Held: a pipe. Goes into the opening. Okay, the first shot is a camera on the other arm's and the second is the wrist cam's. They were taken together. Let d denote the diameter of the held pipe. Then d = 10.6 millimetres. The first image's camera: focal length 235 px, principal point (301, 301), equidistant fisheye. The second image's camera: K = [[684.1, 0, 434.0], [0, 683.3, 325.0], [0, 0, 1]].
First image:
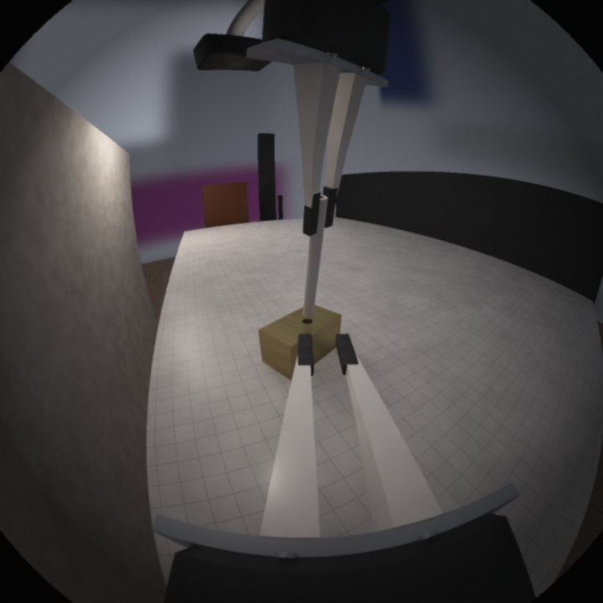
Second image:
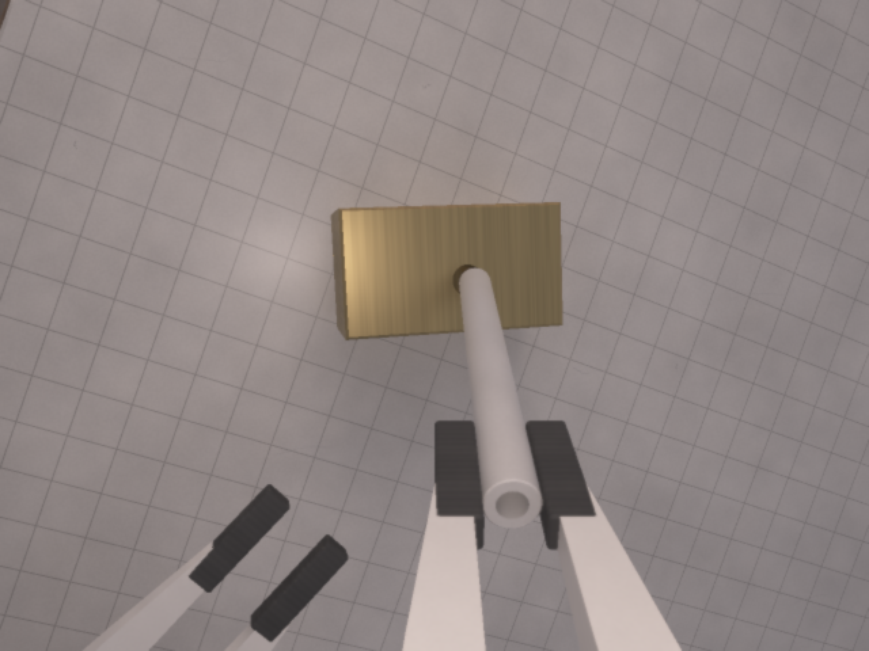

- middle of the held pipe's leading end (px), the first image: (308, 314)
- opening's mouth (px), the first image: (307, 321)
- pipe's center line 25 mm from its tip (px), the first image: (310, 296)
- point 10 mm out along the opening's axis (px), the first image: (307, 312)
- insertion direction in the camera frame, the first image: [0.01, 0.90, 0.43]
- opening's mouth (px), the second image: (467, 280)
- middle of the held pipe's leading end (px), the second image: (474, 283)
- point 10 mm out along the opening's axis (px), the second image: (475, 281)
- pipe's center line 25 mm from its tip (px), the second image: (479, 309)
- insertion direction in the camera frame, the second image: [-0.21, -0.10, 0.97]
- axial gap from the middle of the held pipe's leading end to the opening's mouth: 8 mm
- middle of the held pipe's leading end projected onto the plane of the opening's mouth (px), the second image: (468, 282)
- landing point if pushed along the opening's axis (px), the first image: (308, 321)
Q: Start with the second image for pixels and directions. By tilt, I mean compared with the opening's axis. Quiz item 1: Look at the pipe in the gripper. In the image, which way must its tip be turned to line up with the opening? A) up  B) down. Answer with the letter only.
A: B
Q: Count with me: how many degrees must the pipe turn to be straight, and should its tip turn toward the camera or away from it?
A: 10 degrees, toward the camera.
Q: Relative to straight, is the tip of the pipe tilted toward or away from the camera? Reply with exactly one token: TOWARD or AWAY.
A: AWAY
